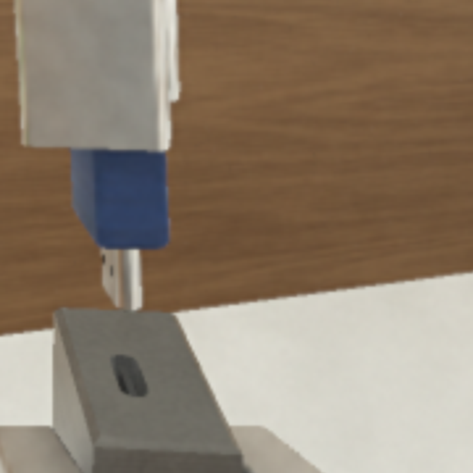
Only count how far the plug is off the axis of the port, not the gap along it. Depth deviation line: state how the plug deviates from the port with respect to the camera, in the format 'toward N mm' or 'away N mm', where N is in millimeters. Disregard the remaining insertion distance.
away 1 mm

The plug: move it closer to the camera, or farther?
Closer

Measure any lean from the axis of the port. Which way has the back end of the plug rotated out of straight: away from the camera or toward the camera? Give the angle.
Away from the camera, 5°

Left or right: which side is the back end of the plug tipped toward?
Left

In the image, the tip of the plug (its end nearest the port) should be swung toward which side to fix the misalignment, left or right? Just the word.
left

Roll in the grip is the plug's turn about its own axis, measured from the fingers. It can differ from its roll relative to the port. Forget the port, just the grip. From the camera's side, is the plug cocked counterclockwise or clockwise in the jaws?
counterclockwise

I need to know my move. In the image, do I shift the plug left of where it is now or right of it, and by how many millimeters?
Right of it, 1 mm

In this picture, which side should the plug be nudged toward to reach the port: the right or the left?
It should be nudged toward the right.

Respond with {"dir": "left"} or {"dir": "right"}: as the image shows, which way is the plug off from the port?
{"dir": "left"}
